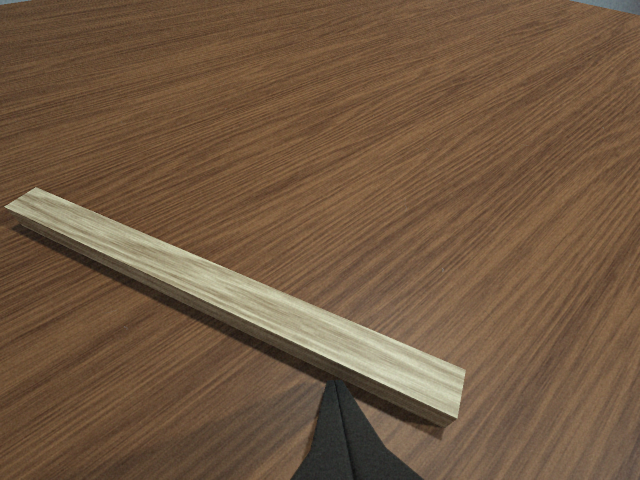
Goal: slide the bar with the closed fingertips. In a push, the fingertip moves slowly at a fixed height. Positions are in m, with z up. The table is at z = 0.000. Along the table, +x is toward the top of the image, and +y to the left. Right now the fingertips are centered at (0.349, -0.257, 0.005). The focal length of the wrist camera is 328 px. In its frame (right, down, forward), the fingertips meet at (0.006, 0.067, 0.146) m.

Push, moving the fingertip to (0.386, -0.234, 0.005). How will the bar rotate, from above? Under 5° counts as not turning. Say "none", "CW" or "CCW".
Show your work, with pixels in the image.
The push goes from (334, 389) to (288, 314).
In the image, it goes mostly up.
The center of mass is at (197, 282). Projected to the push's height, it's at (199, 286).
The push's line passes right of the center of mass.
Pushing up, right of the center of mass, turns it counterclockwise.
Answer: CCW
